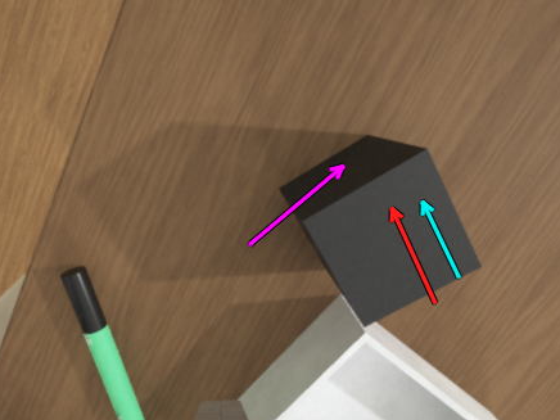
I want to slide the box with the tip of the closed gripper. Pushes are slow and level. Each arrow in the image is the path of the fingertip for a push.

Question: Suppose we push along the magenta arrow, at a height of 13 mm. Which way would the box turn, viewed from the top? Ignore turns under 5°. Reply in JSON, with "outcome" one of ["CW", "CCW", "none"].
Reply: {"outcome": "CW"}
